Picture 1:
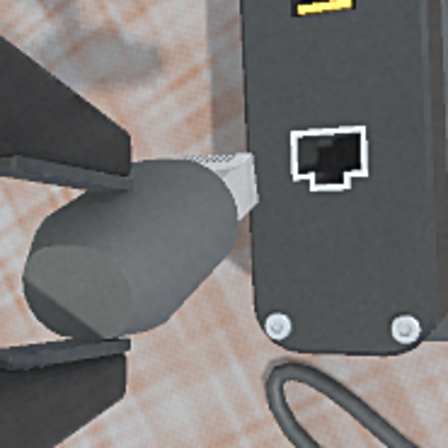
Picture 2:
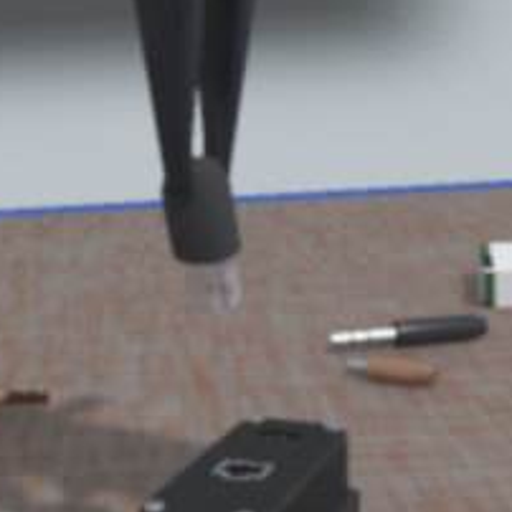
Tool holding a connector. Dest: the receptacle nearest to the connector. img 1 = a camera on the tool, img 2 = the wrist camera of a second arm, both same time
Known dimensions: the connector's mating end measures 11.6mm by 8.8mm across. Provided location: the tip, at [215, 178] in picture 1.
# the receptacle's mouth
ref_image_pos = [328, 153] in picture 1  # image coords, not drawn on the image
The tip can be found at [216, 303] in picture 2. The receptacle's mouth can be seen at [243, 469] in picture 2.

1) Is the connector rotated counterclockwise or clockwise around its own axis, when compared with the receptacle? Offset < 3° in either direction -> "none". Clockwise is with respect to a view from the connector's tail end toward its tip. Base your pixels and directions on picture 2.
none
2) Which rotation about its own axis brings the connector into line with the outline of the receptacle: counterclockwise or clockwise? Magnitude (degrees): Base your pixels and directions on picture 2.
Counterclockwise, 1°
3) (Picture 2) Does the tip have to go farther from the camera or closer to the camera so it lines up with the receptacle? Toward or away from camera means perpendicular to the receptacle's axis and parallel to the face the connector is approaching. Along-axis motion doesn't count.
Farther
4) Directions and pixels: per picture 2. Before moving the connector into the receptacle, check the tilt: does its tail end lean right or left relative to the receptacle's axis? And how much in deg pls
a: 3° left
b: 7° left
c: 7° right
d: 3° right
b
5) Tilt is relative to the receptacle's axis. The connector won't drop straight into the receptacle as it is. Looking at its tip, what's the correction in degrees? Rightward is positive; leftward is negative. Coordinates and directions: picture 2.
-7°
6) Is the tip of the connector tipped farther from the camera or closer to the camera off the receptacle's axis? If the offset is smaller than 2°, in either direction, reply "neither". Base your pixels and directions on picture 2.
Farther
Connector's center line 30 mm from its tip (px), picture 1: [116, 260]
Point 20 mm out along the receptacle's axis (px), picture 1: [296, 150]
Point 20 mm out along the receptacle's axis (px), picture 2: [240, 397]
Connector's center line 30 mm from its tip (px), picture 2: [197, 197]
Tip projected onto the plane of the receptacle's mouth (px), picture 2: [224, 473]
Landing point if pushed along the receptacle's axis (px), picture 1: [310, 178]
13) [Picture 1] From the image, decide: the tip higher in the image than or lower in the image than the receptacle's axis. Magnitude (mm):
Lower, 4.7 mm
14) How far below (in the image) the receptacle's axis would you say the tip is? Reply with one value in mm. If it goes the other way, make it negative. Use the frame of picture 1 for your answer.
4.7
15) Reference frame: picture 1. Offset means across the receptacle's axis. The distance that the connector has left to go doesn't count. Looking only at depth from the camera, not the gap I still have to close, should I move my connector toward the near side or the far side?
Toward the near side.
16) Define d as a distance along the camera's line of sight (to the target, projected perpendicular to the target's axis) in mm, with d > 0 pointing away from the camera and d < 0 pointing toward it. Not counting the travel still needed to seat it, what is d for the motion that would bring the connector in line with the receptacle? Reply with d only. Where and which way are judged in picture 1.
-3.1
